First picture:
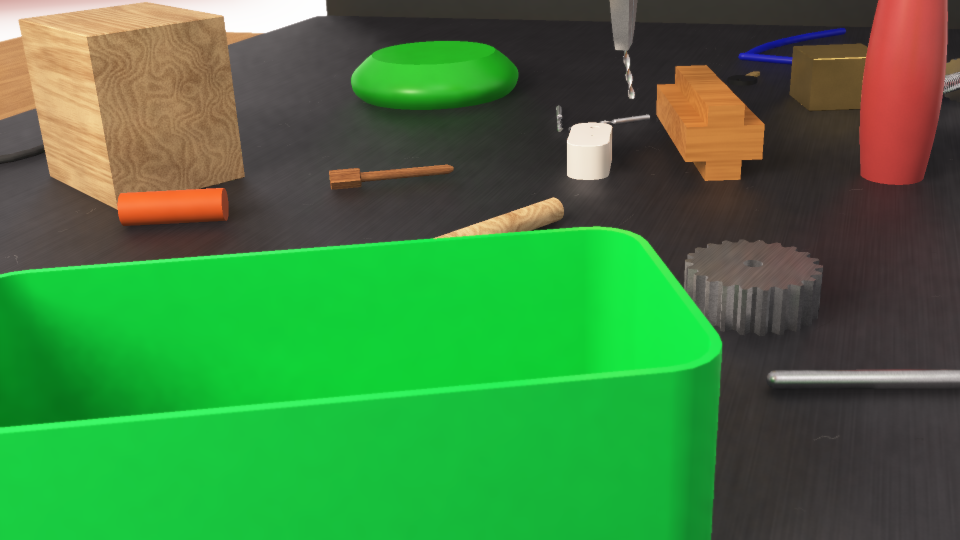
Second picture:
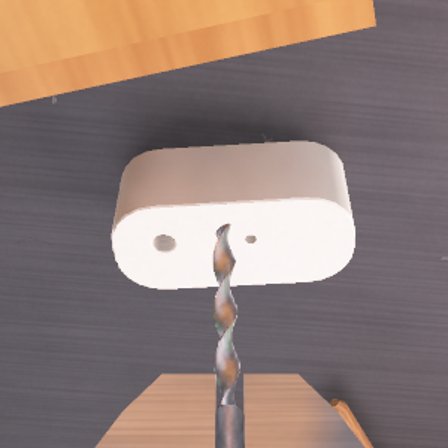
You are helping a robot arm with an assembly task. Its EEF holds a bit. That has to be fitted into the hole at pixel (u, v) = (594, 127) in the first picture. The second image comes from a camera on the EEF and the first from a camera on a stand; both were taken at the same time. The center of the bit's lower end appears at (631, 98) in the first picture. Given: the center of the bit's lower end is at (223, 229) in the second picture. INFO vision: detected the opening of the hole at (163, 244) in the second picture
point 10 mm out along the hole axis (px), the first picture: (595, 110)
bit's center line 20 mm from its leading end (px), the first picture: (626, 61)
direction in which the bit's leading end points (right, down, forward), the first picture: [0.19, 0.91, 0.37]
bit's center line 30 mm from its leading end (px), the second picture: (228, 399)
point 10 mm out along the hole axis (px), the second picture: (160, 279)
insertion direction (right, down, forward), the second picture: [0.00, -0.64, 0.77]
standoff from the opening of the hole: 20.1 mm
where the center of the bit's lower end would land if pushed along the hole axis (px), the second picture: (223, 155)
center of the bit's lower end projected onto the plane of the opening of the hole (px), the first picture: (631, 134)

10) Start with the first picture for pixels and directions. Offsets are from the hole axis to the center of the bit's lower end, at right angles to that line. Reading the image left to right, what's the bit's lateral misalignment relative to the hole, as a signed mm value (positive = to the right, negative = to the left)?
+20.2 mm

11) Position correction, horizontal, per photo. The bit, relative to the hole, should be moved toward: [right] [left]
Left

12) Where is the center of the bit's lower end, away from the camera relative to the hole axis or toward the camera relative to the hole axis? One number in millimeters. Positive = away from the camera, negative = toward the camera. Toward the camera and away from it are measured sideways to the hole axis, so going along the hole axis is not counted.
-14.7

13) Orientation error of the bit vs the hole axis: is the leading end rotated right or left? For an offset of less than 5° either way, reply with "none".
right

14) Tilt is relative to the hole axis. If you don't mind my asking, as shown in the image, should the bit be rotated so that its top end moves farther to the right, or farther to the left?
Its top end should move 9° farther to the right.

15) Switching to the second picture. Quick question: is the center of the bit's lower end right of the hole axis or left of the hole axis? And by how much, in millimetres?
right, 10.4 mm

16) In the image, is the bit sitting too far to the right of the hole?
Yes
